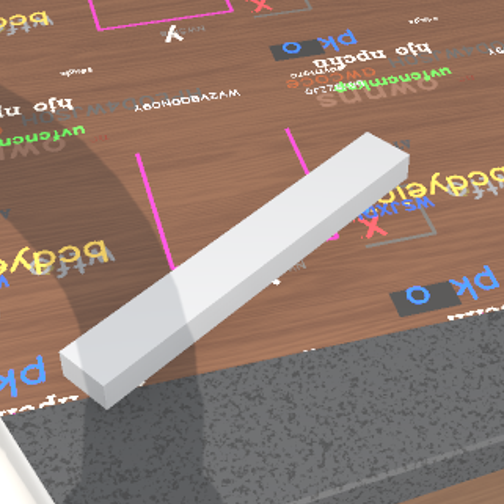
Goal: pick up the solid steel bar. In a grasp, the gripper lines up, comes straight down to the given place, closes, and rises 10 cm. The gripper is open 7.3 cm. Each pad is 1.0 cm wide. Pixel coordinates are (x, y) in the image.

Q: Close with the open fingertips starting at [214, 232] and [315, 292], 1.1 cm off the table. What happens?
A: It's held firmly, and lifts cleanly.
